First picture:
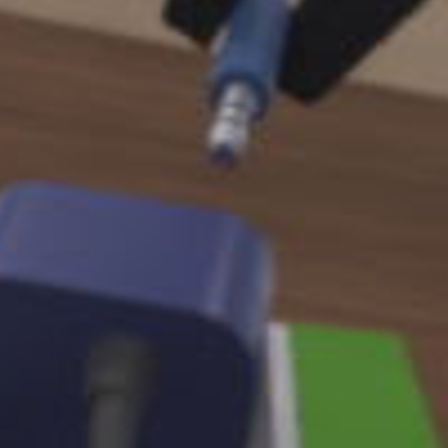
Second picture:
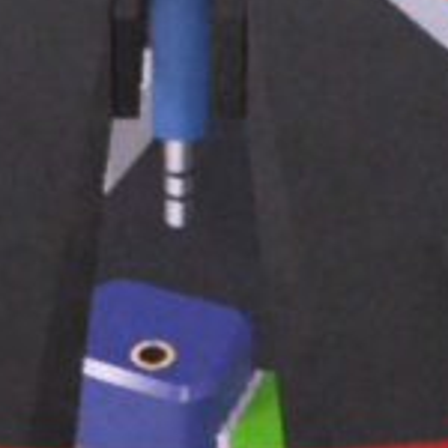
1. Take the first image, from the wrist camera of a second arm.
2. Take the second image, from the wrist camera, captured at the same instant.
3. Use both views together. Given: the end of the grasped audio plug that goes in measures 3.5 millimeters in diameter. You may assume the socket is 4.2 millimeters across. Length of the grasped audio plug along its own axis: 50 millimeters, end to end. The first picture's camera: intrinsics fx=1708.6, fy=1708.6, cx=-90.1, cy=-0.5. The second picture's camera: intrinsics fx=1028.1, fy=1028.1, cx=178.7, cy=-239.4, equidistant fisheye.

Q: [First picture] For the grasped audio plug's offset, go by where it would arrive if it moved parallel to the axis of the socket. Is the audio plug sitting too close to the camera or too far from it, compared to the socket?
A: Too far
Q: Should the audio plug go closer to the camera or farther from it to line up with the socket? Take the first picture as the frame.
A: Closer
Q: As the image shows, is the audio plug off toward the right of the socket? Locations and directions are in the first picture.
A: Yes
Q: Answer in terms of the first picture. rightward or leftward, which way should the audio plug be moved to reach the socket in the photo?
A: leftward
